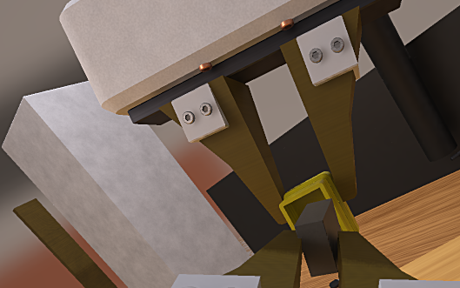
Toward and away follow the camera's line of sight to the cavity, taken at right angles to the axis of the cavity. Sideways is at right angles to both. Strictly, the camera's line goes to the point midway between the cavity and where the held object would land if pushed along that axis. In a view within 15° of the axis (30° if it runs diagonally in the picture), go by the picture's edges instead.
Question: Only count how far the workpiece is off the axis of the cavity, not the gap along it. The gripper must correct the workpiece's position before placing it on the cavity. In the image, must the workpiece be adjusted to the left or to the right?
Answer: To the left
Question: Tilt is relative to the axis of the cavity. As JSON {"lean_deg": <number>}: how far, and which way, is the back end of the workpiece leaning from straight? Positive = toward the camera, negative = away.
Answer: {"lean_deg": -7}
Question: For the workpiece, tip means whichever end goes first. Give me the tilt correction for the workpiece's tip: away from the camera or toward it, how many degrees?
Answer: Away from the camera, 7°
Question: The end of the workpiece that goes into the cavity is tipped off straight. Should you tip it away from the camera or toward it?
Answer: away
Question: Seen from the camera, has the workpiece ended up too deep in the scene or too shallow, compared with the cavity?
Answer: Too shallow
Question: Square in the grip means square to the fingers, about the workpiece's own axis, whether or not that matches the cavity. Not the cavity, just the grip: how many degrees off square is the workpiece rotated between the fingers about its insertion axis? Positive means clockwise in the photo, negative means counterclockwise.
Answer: -17°
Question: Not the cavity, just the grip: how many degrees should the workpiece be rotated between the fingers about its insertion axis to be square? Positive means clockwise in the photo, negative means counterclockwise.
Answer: 17°
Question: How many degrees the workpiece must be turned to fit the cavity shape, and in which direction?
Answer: 13° counterclockwise
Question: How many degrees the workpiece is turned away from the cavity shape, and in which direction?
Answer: 13° clockwise
